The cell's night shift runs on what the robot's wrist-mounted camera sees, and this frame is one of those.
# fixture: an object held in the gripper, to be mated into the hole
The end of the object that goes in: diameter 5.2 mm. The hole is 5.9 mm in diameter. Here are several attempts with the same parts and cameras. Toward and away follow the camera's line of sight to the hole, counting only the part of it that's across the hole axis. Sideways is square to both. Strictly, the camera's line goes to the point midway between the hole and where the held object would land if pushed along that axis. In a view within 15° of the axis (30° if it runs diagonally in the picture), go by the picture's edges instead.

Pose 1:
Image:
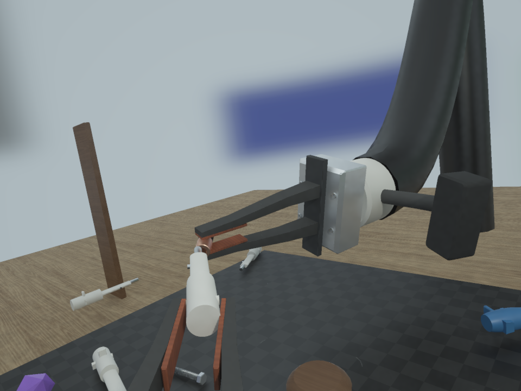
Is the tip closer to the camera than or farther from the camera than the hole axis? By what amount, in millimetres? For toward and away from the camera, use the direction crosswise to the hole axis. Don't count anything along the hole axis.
4.3 mm closer
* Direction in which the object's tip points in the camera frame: [-0.19, -0.18, 0.97]

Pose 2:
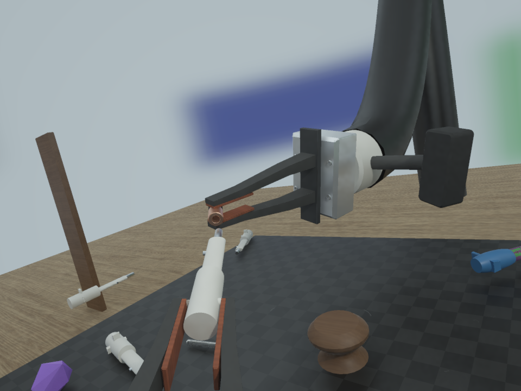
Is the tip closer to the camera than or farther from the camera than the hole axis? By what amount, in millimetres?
0.1 mm closer
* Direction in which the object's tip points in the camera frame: [-0.01, -0.35, 0.94]

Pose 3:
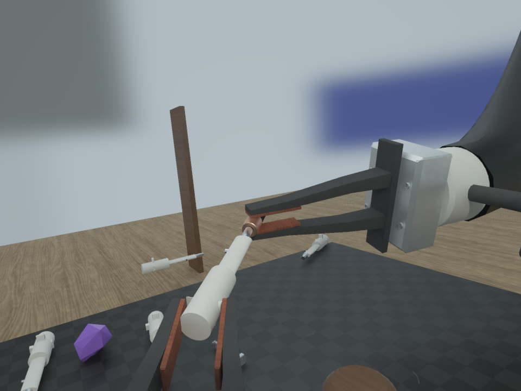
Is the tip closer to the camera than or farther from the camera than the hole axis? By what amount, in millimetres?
1.3 mm closer
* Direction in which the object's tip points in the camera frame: [0.24, -0.36, 0.90]

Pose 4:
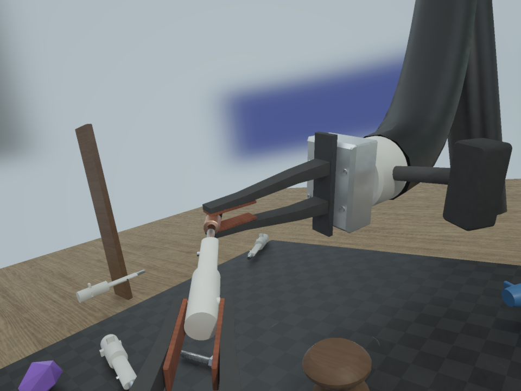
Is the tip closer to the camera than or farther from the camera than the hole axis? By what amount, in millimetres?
1.8 mm farther
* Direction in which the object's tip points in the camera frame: [-0.08, -0.34, 0.94]

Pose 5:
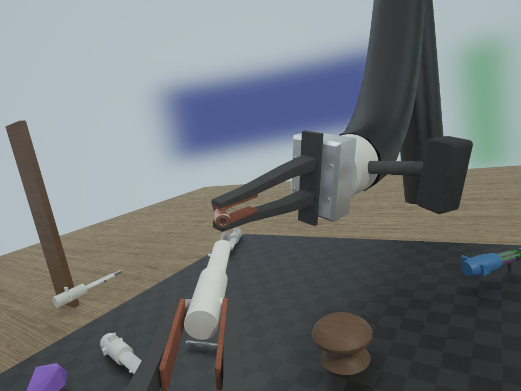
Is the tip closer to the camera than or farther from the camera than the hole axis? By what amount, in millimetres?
1.7 mm farther
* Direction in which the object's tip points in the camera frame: [0.03, -0.31, 0.95]

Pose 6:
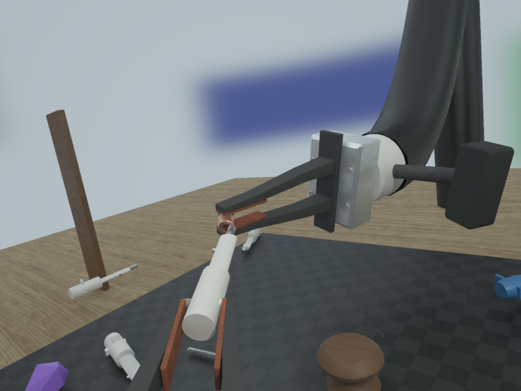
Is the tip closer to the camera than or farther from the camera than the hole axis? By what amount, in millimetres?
1.6 mm closer
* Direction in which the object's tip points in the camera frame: [0.09, -0.38, 0.92]
